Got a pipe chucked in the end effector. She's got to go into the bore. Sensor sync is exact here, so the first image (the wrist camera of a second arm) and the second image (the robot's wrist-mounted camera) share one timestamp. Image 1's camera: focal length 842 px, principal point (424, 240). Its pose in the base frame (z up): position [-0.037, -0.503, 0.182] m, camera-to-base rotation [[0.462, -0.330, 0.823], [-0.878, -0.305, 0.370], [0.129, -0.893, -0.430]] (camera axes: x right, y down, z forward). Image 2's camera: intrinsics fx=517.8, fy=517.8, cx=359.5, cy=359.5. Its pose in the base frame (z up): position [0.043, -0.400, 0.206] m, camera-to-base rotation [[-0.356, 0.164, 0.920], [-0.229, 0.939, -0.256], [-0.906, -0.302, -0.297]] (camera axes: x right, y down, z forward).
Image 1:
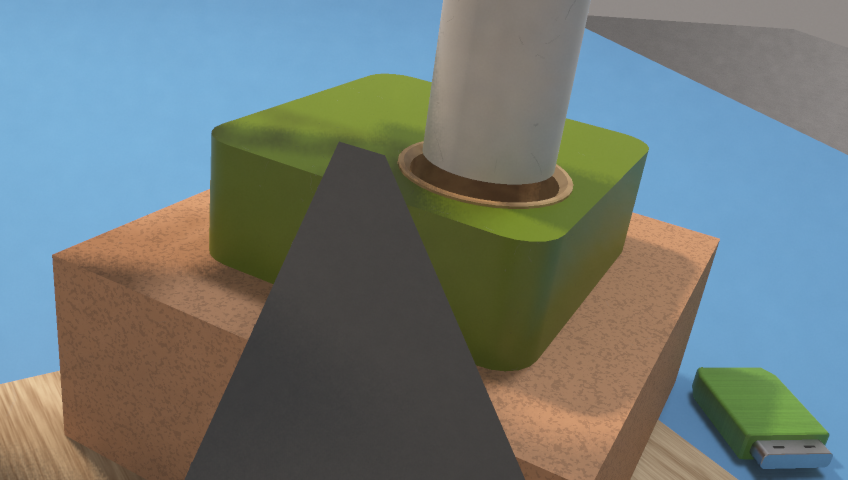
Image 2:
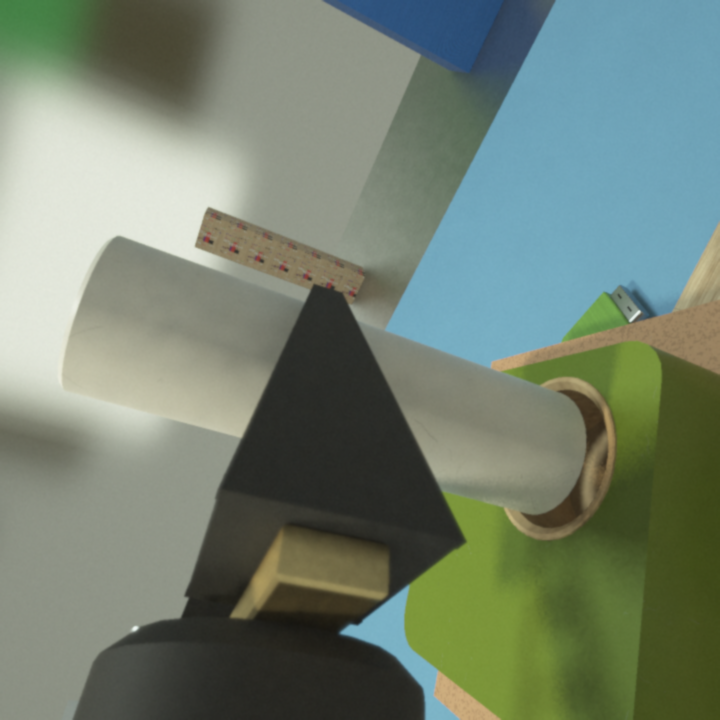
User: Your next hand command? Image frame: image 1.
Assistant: It's lined up and straight, so guide it straight in.
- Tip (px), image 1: (488, 158)
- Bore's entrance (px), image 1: (485, 168)
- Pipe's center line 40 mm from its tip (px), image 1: (514, 11)
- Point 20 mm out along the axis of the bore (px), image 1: (497, 98)
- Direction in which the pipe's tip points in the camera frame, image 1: [-0.13, 0.89, 0.43]
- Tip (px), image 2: (538, 451)
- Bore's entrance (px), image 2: (547, 454)
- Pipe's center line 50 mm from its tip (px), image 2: (389, 404)
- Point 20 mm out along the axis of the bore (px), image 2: (491, 437)
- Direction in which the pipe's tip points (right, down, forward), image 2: [0.91, 0.30, 0.30]
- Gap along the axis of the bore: 3 mm
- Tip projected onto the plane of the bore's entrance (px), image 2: (547, 453)
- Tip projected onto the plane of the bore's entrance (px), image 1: (486, 168)
